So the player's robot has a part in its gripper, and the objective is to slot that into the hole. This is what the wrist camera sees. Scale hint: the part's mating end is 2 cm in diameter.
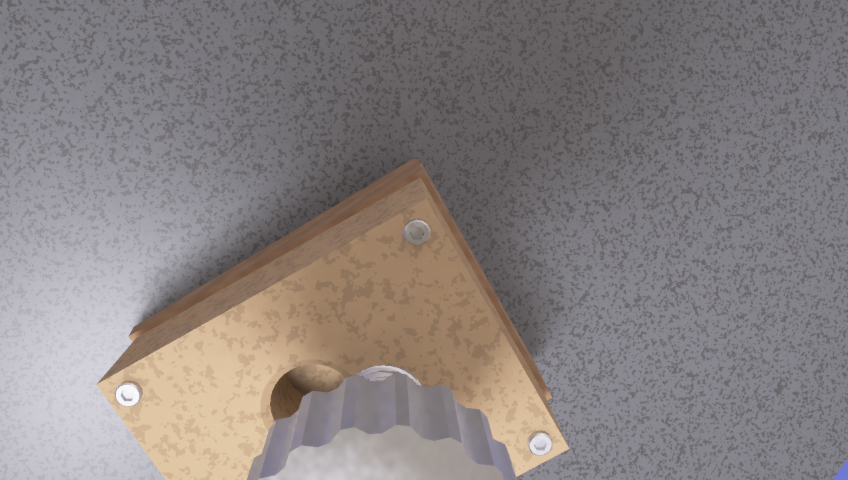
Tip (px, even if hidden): (383, 403)
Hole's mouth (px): (312, 407)
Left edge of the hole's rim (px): (269, 404)
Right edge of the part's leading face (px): (422, 406)
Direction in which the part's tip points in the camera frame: [-0.06, -0.24, 0.97]
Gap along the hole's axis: 9 mm
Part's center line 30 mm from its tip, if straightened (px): (382, 470)
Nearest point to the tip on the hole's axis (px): (309, 424)
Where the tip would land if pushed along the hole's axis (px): (383, 387)
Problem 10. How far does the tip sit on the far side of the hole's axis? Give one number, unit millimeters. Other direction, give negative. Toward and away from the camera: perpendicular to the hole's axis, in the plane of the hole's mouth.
-7
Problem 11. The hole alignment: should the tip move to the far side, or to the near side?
Far side
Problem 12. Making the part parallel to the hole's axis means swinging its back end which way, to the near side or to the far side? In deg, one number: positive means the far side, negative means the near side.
0
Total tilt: 0°
